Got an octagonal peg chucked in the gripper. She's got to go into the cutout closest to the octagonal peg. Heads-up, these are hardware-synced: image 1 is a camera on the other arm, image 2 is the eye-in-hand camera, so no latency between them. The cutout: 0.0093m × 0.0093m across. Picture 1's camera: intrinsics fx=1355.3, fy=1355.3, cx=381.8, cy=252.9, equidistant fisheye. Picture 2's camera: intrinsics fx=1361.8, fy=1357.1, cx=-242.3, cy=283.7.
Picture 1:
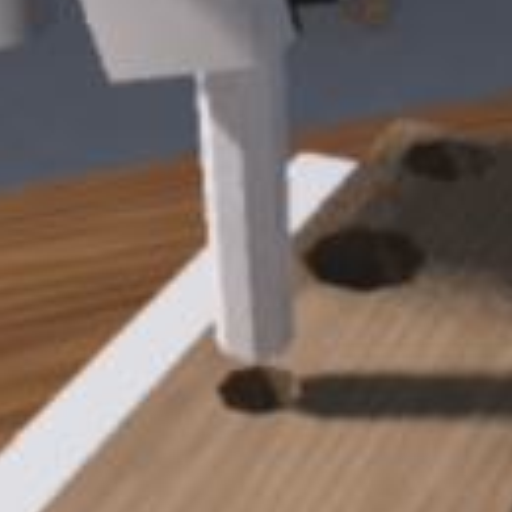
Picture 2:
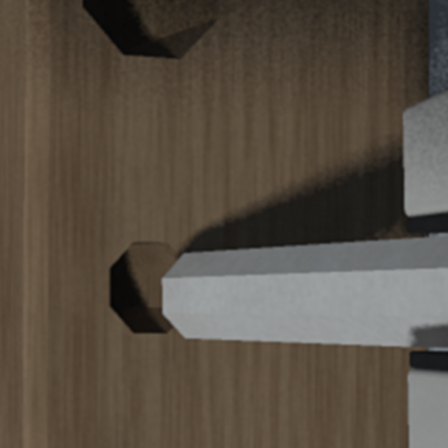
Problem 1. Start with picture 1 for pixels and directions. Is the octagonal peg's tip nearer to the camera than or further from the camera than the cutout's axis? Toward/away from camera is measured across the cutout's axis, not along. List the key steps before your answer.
Picture 1: tip at (256, 343), cutout at (258, 389)
Picture 2: tip at (196, 295), cutout at (150, 287)
Let g be the gap along the axis, d the offset away from picture 1's camera, and s the offset to the right in picture 1
s ≈ 0.0 mm
In picture 1 it looks 5.2 mm out along the axis: 0.8 g + 0.6 d = 5.2
In picture 2 it looks 0.9 mm across the axis (down is positive): -0.89 d - 0.45 s = 0.9
Solving: g = 7.3 mm, d = -1.0 mm
So: nearer
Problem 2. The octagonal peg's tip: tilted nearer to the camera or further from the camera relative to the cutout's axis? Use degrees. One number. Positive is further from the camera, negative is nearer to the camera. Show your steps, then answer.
If it were straight, the octagonal peg would be seen about 55° from end-on
It's seen about 55° from end-on
Its back end leans 55 - 55 = 0°
So: 0
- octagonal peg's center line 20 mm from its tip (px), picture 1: (246, 186)
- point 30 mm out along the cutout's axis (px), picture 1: (245, 157)
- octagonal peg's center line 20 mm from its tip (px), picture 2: (337, 293)
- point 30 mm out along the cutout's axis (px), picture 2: (355, 282)
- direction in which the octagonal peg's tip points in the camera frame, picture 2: [-0.27, 0.02, 0.96]
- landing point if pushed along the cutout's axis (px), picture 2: (154, 296)
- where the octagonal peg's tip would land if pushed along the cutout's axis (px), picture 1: (259, 394)
